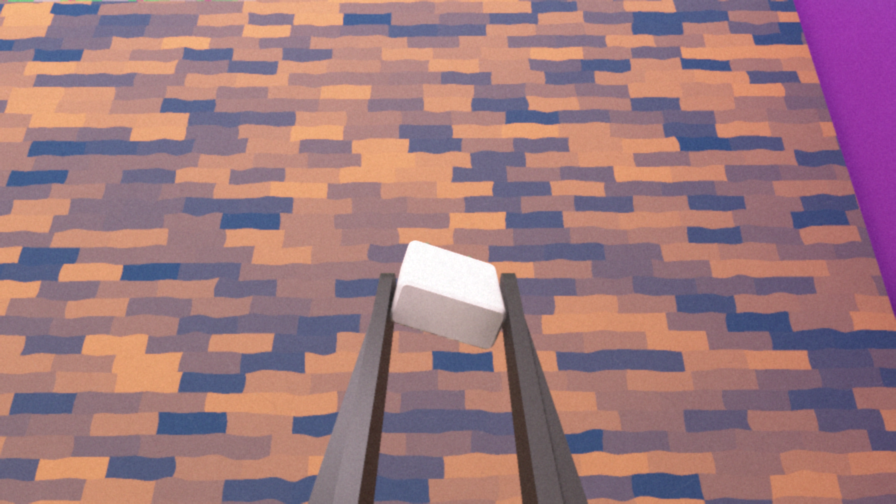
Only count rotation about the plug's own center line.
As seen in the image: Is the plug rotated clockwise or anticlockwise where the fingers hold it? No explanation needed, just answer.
clockwise

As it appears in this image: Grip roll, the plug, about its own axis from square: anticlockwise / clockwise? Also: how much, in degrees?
clockwise, 19 degrees
